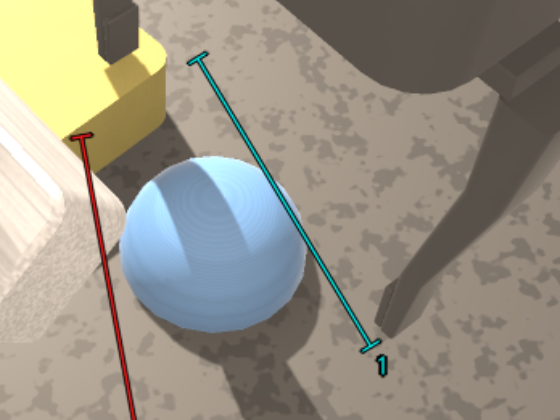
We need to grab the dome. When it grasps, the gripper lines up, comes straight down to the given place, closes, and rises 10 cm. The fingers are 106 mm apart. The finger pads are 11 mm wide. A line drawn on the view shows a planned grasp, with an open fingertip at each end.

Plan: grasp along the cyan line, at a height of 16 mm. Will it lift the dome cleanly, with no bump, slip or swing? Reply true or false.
false
